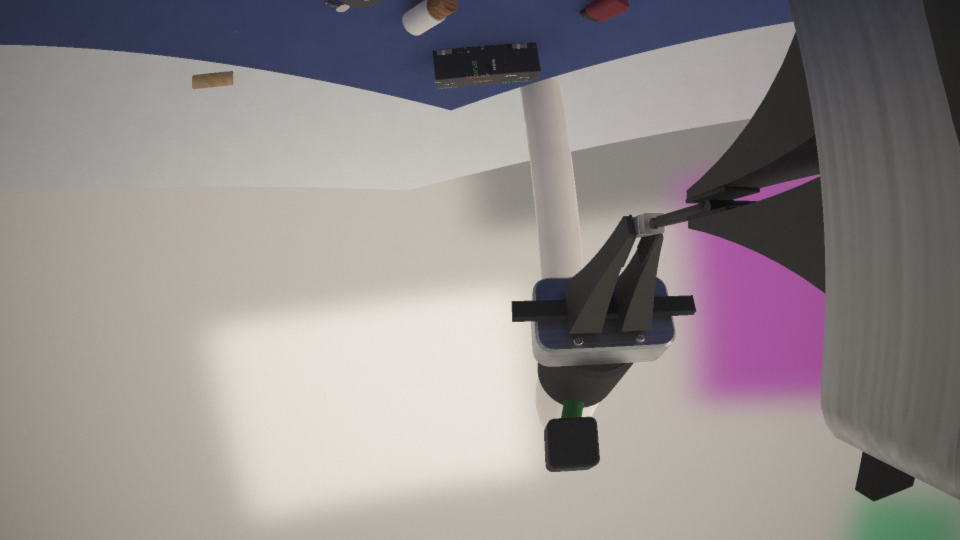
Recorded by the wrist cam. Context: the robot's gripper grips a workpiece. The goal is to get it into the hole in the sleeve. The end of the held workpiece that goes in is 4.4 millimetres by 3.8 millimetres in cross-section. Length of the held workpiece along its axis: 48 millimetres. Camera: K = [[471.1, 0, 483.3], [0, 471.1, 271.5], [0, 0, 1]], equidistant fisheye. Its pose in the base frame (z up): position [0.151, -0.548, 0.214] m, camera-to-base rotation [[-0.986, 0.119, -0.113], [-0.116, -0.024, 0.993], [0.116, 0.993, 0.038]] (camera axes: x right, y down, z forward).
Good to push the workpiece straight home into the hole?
Yes. It's lined up and straight, so push it straight in.
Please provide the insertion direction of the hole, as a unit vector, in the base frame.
[-0.13, 0.99, 0.03]
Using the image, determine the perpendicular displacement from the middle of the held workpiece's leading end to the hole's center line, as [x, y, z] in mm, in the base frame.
[0.0, 0.0, 0.0]
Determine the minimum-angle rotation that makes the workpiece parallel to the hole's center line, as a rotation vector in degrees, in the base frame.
[0, 0, 0]
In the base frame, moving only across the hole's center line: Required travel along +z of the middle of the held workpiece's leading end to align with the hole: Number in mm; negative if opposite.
0.0
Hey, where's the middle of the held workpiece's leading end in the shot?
(659, 221)
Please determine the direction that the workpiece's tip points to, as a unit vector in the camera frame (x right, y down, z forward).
[0.02, -0.01, 1.00]
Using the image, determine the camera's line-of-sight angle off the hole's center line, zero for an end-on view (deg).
21°
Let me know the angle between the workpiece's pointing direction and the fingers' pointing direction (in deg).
0°
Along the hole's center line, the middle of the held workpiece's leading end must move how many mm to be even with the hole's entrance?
5.2 mm
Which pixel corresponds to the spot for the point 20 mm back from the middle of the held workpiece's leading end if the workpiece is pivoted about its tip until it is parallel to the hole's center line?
(679, 216)
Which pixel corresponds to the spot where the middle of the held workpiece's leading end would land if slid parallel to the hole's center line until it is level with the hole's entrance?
(654, 223)
